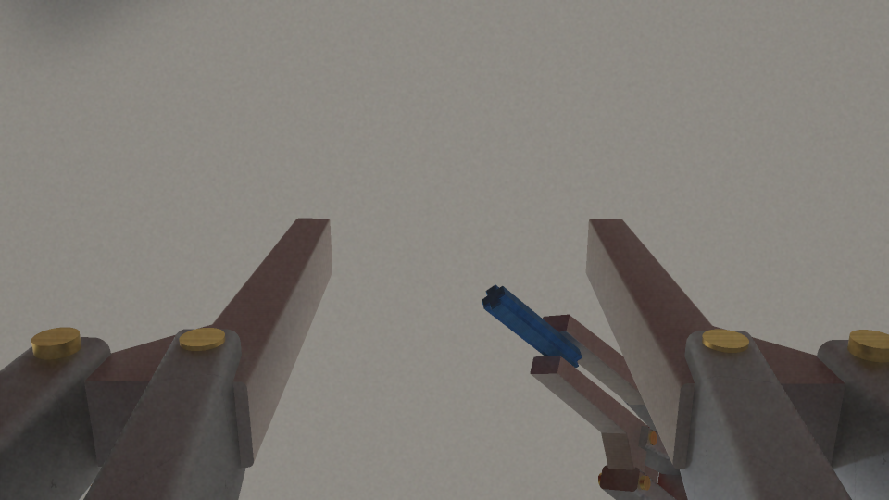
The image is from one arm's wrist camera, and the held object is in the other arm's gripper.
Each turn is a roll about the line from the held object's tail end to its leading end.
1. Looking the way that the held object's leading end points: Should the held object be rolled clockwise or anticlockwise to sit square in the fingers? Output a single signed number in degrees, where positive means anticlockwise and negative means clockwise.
31

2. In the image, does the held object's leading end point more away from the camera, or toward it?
toward
